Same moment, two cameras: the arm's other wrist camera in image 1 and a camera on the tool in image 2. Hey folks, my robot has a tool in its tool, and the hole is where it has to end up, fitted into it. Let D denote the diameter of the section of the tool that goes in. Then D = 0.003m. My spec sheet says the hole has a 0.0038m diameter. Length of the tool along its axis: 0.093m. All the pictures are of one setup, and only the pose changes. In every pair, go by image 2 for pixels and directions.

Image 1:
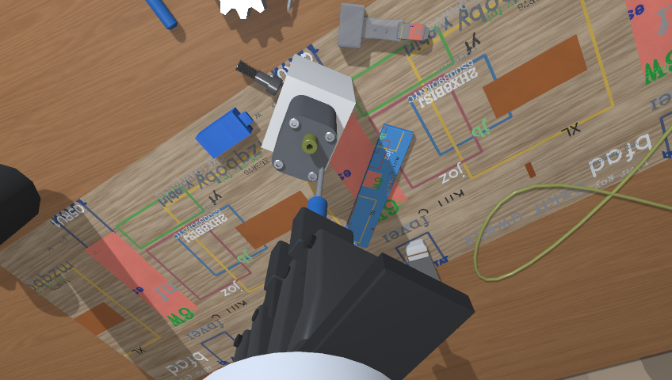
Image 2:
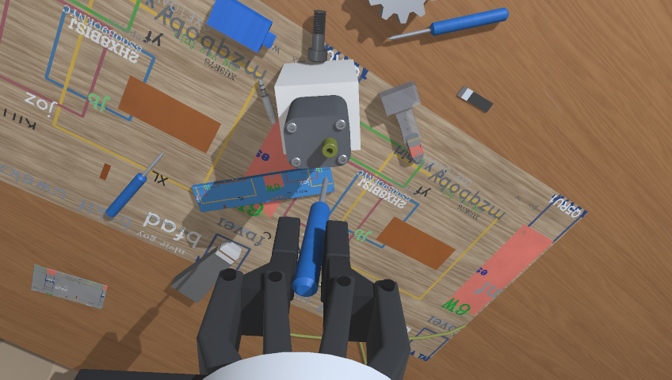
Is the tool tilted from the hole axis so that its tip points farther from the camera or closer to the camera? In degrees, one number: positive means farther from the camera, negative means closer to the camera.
1

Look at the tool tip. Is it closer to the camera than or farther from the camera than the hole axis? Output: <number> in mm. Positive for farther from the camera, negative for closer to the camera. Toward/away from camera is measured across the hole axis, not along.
9.3

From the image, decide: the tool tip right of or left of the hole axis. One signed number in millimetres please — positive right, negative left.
-1.7
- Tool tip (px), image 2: (326, 176)
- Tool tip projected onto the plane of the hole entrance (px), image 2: (326, 165)

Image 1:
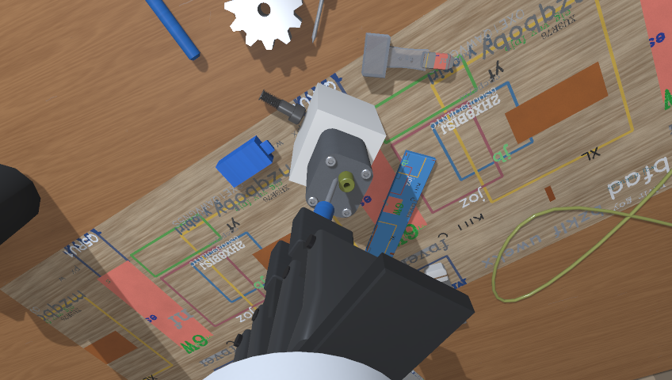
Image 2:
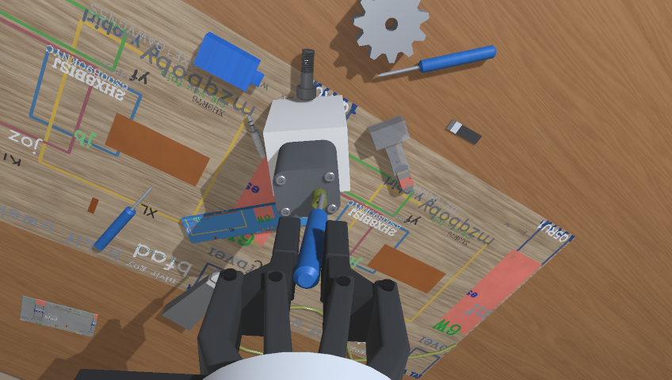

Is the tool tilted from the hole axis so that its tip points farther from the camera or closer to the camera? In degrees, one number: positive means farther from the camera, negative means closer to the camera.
11

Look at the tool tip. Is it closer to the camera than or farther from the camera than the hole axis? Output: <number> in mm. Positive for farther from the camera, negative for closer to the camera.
-7.8

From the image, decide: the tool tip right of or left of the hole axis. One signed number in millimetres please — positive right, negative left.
2.2
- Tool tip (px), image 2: (322, 192)
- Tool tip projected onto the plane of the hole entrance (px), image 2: (322, 192)
